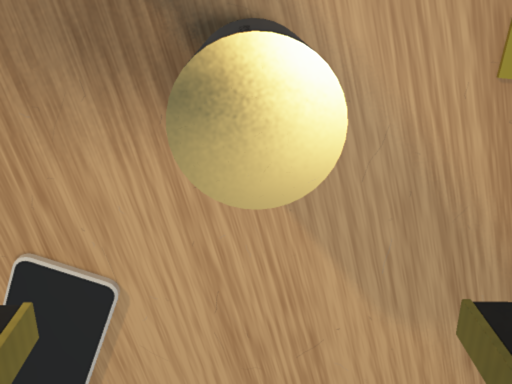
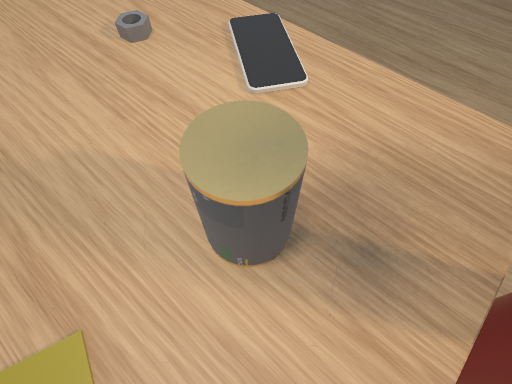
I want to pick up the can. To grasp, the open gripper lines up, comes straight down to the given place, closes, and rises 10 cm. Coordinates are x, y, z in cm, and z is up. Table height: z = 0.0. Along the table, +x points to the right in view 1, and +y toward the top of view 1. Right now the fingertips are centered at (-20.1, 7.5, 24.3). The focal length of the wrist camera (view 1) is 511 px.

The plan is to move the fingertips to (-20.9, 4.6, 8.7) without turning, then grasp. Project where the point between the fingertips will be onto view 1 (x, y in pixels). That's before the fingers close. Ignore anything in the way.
(231, 172)

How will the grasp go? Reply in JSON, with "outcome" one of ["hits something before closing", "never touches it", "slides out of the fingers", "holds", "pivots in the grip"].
{"outcome": "hits something before closing"}

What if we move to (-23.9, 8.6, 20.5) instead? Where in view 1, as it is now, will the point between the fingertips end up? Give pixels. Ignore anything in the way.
(80, 175)
